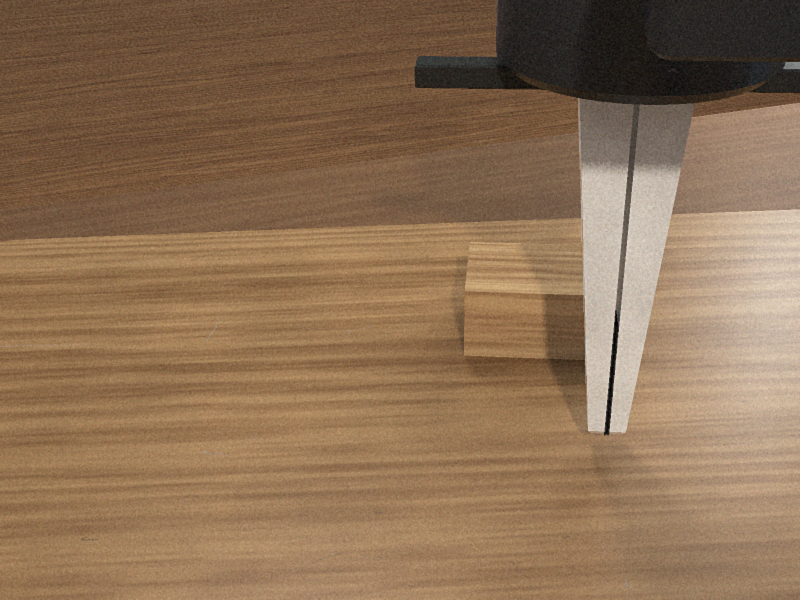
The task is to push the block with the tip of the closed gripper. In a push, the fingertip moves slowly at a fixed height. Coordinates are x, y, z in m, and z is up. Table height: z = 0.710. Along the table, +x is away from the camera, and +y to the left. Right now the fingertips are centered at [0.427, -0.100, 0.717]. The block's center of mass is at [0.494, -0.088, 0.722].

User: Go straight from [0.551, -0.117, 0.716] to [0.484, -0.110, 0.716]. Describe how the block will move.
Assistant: It slides, and turns clockwise by about 45° (seen from above).
